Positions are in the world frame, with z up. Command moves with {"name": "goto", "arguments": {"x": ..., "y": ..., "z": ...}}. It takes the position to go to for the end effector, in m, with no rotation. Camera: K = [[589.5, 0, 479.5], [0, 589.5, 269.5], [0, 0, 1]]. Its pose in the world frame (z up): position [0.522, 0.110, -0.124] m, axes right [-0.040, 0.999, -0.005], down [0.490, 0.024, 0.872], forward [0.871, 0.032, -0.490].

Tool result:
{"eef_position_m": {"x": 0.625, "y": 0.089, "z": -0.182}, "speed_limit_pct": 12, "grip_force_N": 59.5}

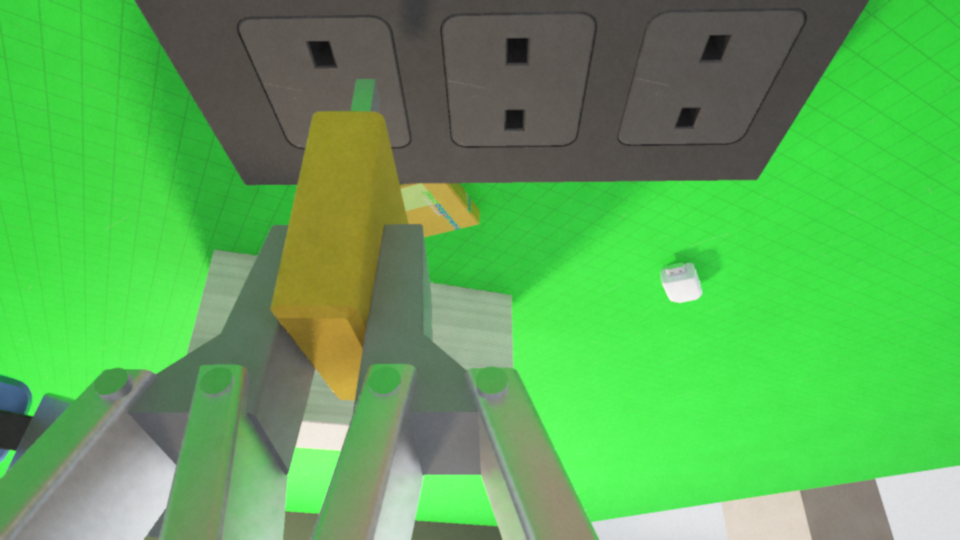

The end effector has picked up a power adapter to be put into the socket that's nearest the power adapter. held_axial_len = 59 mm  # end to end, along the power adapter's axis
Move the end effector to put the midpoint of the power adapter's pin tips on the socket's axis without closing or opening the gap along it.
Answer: {"name": "goto", "arguments": {"x": 0.628, "y": 0.077, "z": -0.182}}

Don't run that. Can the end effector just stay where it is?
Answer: {"name": "goto", "arguments": {"x": 0.625, "y": 0.089, "z": -0.182}}
